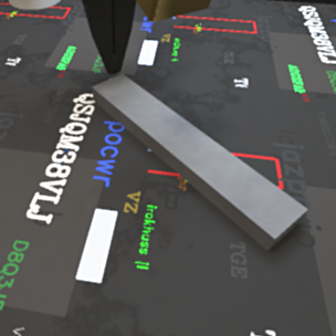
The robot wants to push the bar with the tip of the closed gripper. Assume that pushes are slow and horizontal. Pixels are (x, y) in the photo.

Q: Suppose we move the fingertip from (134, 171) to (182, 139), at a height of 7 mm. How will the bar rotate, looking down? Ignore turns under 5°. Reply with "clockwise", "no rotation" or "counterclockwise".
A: clockwise
